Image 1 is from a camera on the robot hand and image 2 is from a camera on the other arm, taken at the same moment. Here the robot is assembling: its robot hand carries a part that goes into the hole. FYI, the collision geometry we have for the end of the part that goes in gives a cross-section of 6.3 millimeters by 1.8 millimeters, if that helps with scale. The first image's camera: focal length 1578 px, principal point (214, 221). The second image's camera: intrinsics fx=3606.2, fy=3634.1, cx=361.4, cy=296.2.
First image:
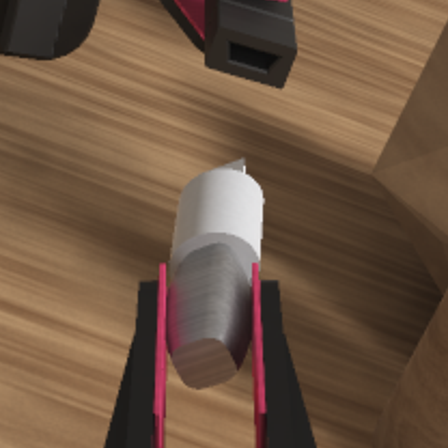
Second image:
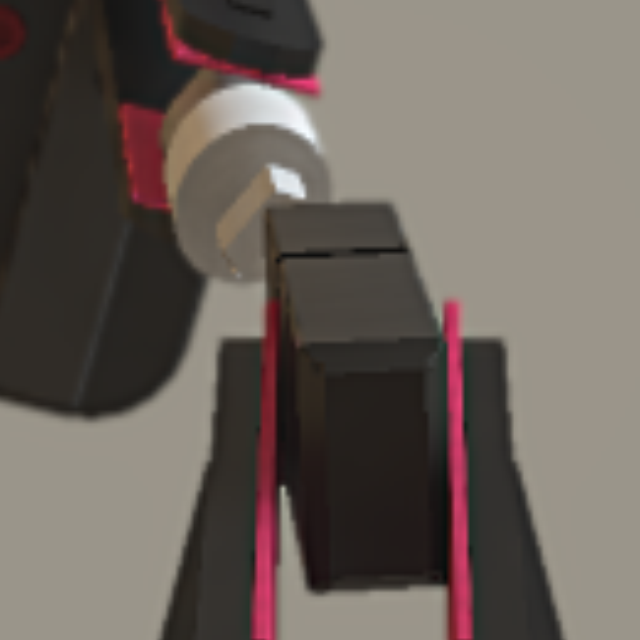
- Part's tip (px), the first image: (224, 171)
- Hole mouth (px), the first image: (251, 58)
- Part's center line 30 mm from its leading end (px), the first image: (209, 308)
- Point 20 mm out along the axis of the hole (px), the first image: (255, 128)
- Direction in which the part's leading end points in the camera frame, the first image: [0.06, -0.52, 0.85]
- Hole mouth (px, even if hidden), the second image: (332, 315)
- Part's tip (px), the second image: (260, 229)
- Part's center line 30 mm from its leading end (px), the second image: (233, 138)
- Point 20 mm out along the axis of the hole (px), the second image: (302, 210)
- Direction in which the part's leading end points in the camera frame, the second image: [0.09, 0.22, -0.97]
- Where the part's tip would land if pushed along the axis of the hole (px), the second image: (298, 389)
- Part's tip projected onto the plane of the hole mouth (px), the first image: (221, 62)
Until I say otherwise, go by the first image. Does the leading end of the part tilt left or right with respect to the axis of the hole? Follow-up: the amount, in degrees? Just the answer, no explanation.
Right, 4 deg
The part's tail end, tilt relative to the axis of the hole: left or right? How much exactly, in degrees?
Left, 4 deg
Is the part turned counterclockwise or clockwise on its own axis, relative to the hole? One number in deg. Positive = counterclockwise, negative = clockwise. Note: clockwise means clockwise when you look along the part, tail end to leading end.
42
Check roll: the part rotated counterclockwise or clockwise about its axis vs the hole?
Counterclockwise
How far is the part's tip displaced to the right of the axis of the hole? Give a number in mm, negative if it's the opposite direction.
-4.2
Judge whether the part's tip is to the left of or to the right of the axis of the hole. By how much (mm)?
Left, 4.2 mm
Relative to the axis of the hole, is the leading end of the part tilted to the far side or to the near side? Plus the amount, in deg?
Far side, 1 deg
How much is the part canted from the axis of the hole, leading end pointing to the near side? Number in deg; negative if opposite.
-1
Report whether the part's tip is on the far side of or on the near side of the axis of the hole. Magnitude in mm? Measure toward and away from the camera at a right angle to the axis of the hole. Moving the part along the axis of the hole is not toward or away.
Far side, 0.4 mm
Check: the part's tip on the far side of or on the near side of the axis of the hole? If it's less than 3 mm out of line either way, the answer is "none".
none
